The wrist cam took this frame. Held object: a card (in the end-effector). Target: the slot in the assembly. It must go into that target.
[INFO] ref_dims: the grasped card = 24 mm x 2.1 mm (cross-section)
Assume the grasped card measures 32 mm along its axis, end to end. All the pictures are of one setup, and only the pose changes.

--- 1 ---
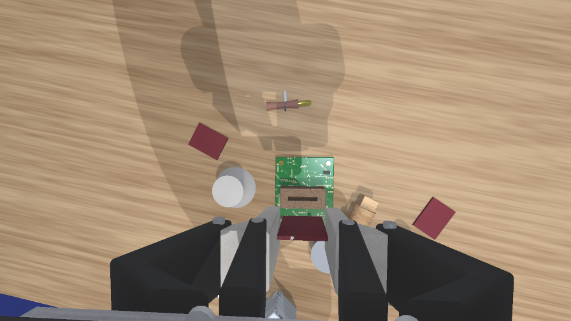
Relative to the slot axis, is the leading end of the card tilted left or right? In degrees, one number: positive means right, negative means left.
0
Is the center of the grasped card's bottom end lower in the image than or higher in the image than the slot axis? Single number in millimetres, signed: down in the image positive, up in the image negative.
0.0
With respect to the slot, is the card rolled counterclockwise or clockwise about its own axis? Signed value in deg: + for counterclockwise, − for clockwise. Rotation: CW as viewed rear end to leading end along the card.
0
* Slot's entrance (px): (302,198)
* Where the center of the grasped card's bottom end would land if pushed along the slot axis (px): (302,198)
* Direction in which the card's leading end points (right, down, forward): [0.05, -0.04, 1.00]

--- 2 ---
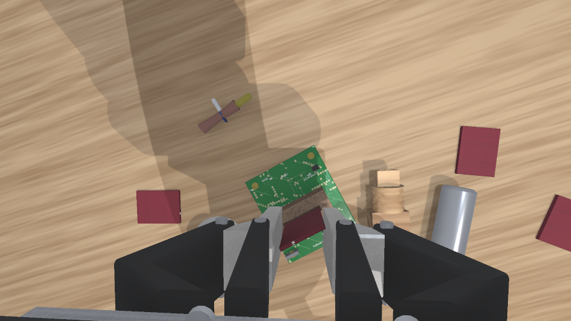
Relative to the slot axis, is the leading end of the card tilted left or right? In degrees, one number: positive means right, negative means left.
0
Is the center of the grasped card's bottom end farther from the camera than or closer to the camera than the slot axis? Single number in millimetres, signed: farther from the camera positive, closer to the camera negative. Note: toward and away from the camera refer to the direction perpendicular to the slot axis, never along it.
0.2
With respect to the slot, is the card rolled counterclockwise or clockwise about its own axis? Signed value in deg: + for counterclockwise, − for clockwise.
0
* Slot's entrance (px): (302,217)
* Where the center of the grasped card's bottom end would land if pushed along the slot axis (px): (302,217)
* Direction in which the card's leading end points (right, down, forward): [0.05, -0.04, 1.00]

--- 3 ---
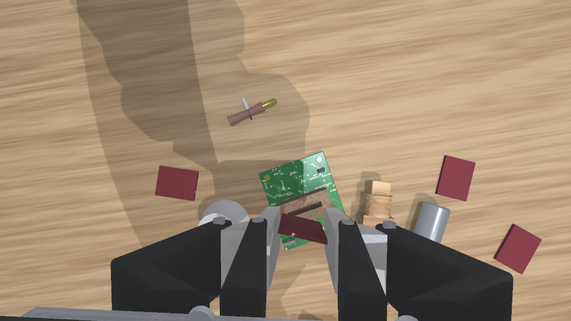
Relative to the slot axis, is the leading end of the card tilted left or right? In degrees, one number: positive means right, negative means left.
0
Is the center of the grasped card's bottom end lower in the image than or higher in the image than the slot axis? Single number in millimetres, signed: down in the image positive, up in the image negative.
1.1
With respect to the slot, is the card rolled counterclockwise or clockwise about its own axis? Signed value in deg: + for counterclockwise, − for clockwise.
-32
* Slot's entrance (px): (305,209)
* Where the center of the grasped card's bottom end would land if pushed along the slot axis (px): (299,211)
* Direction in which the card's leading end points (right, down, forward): [0.01, 0.01, 1.00]
